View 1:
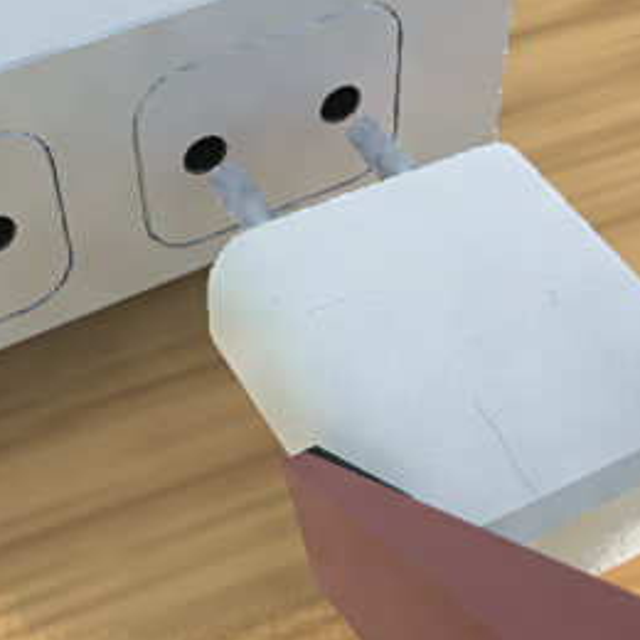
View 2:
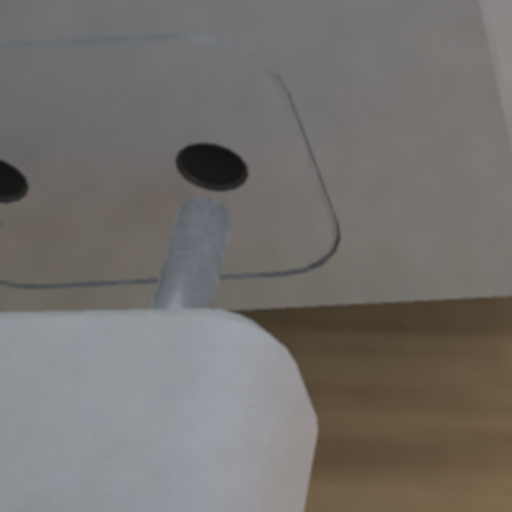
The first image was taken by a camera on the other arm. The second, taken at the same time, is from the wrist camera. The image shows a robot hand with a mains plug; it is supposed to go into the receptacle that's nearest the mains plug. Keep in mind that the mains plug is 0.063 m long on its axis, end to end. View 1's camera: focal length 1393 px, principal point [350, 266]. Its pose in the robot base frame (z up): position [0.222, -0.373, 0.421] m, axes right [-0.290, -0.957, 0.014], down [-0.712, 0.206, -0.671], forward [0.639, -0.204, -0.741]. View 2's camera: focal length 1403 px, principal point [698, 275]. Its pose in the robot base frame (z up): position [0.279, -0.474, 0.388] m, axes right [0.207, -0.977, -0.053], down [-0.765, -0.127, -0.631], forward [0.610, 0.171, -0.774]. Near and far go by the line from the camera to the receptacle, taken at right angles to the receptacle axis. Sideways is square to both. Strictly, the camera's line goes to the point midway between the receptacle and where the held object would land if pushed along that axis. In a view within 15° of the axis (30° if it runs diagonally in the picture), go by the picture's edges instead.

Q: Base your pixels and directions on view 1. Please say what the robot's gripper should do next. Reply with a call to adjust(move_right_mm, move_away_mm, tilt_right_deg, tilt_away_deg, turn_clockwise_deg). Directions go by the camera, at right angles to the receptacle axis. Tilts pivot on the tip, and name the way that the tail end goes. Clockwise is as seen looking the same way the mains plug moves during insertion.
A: adjust(-0.2, -0.2, 0, 0, -3)
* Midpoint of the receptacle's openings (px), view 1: [274, 129]
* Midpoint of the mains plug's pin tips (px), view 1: [293, 150]
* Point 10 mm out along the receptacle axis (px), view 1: [313, 178]
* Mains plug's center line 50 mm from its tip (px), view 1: [528, 443]
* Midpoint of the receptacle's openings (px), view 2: [101, 173]
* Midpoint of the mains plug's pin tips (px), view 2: [91, 213]
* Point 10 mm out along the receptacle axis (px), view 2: [70, 264]
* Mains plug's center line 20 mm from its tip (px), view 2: [24, 415]
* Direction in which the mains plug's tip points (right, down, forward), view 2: [-0.02, -0.77, 0.63]
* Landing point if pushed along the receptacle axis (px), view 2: [104, 174]
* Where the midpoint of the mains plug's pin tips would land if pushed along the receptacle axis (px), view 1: [276, 129]
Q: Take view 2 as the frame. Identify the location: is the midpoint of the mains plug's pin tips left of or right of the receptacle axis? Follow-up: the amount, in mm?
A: Right, 0.3 mm
